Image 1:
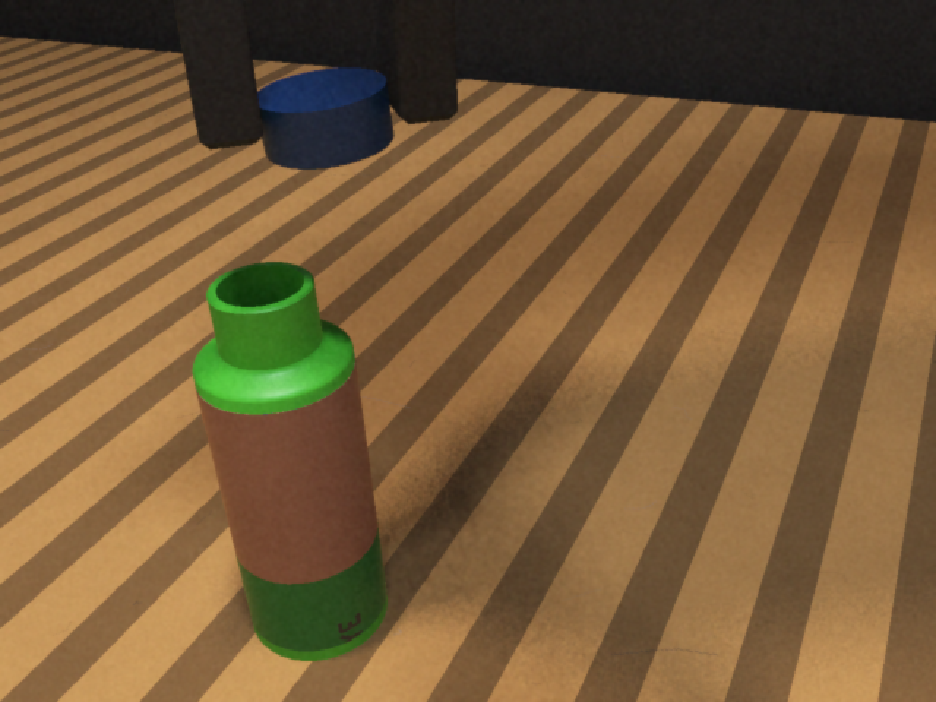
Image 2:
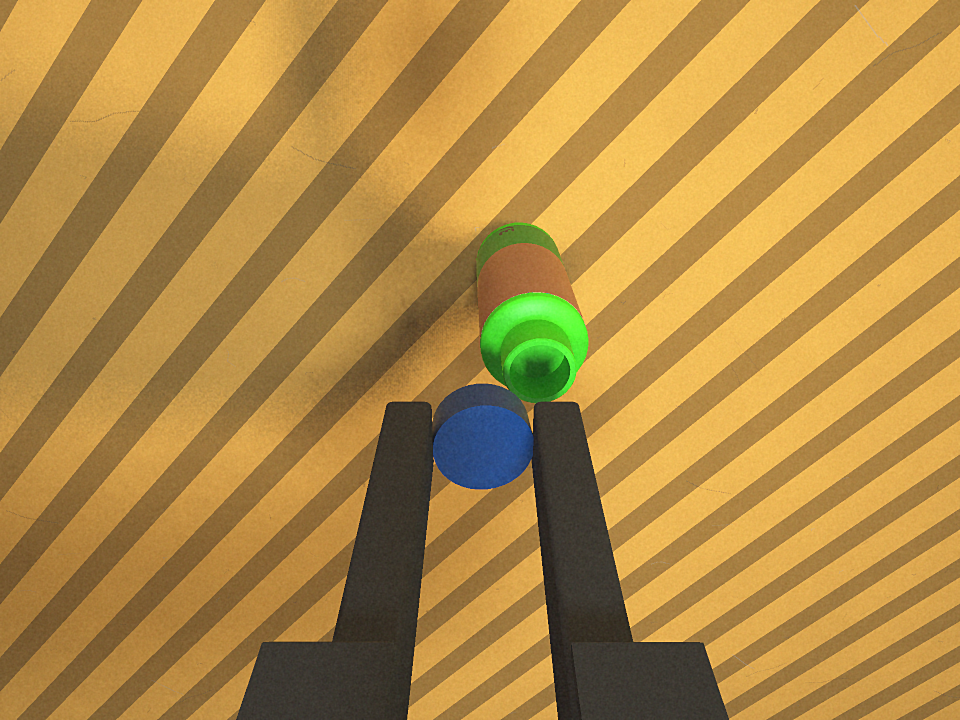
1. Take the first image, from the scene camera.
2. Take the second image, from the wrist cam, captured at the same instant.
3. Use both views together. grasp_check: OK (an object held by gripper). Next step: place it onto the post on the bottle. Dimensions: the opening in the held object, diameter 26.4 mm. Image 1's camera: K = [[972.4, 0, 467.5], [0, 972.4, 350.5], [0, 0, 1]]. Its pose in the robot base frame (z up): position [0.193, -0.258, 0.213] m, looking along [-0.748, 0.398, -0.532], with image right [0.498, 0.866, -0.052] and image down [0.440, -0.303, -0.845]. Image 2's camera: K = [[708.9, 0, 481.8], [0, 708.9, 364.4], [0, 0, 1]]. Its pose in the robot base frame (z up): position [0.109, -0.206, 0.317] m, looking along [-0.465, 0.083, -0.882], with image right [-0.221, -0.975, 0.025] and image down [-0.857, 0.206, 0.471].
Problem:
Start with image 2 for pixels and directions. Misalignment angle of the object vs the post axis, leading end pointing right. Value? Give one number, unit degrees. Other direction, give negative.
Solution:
-3
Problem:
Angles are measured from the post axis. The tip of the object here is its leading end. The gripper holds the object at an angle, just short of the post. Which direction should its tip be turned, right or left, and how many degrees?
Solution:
Right, 3 degrees
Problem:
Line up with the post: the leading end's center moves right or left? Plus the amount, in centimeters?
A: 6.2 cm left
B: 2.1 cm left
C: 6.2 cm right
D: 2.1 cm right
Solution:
D
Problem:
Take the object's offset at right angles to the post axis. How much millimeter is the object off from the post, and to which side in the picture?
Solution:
21 mm to the left
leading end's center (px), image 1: (330, 144)
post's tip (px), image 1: (260, 285)
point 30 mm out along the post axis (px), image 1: (237, 164)
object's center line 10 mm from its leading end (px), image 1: (322, 100)
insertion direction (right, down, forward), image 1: [0.05, 0.85, 0.53]
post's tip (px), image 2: (539, 372)
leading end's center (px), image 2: (480, 424)
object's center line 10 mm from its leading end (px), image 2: (483, 443)
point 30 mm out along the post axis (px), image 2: (549, 420)
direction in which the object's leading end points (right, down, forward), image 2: [-0.08, -0.47, 0.88]
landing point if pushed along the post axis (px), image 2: (478, 374)
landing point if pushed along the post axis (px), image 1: (346, 268)
